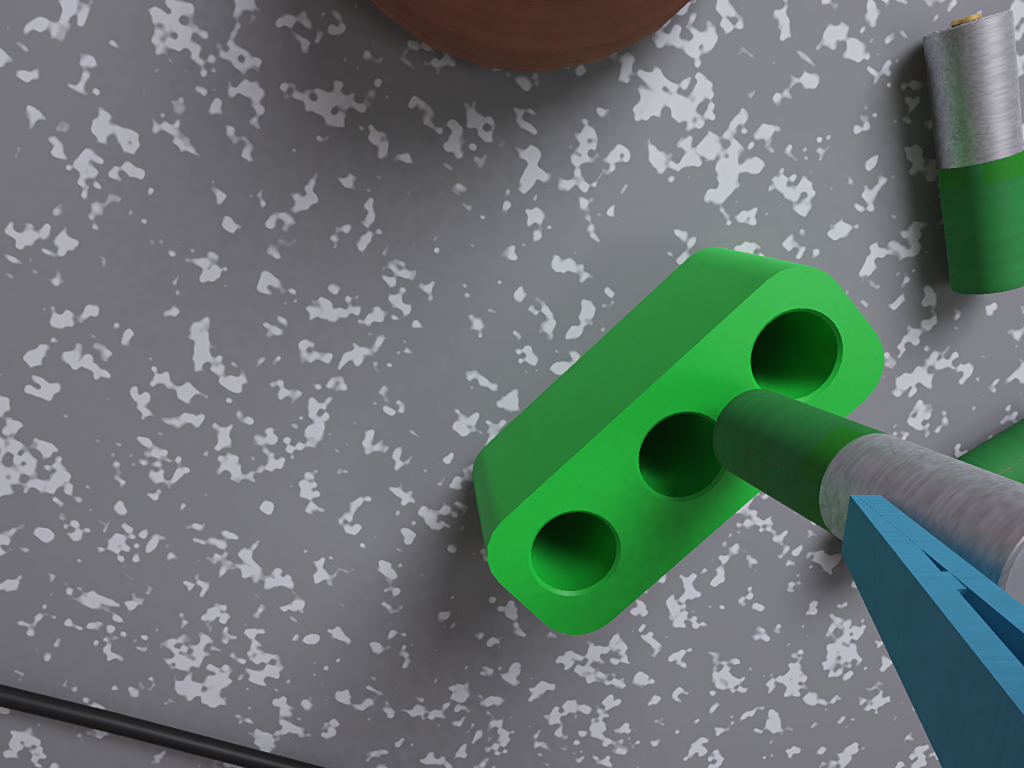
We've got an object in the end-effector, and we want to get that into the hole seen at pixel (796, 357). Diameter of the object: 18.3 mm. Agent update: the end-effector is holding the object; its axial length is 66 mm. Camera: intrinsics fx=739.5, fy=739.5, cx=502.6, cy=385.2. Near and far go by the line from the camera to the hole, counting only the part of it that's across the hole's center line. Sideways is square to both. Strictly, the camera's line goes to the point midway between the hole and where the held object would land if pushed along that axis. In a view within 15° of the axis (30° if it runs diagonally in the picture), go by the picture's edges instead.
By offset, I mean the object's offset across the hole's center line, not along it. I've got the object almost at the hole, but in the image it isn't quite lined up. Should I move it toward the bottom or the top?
top

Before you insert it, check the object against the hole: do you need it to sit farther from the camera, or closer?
Farther

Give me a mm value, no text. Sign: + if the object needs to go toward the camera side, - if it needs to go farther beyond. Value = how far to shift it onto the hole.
-3.6

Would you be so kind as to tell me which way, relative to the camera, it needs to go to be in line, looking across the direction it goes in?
Away from the camera

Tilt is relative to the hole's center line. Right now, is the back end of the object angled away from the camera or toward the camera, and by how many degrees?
Away from the camera, 5 degrees

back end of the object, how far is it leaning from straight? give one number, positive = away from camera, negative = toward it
+5°

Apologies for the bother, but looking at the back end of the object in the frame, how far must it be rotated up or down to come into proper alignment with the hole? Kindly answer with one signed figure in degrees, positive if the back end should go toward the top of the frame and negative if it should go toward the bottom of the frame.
-6°

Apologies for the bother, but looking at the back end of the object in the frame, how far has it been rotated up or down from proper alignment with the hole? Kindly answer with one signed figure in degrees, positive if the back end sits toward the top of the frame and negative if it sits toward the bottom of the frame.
+6°

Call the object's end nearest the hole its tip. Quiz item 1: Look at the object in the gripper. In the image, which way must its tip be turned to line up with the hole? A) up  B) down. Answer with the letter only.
A
